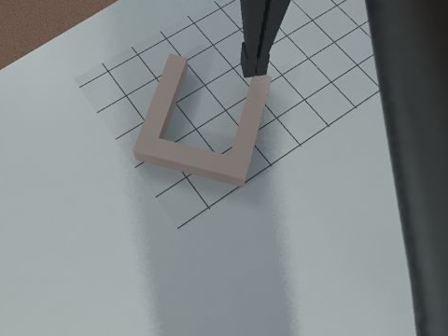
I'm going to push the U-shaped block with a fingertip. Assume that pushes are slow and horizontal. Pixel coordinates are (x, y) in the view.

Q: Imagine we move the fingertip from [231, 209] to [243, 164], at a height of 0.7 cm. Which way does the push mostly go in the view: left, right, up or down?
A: up

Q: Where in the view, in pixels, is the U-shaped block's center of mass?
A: [201, 127]

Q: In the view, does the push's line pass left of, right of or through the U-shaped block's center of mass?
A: Right of it

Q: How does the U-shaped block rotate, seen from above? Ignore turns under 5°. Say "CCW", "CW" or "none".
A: CCW
